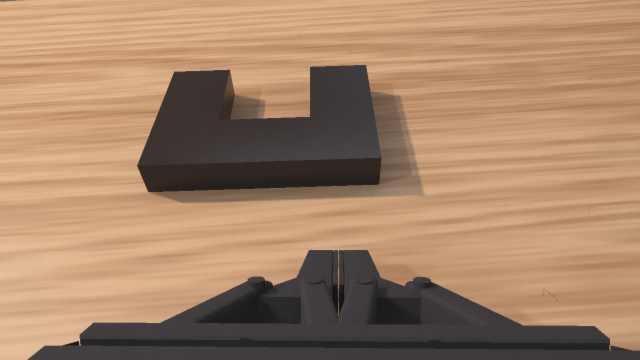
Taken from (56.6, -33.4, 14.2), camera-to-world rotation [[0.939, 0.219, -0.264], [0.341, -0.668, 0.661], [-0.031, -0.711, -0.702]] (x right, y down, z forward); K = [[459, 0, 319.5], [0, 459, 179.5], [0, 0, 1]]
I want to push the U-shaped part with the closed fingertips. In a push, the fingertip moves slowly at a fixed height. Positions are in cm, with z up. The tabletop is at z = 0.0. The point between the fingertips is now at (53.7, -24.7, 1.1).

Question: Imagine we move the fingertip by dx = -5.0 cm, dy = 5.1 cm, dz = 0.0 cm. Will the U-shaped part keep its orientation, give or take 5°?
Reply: Yes

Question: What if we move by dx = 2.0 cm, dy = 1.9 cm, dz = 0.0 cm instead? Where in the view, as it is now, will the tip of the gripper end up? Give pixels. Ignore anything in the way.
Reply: (408, 237)
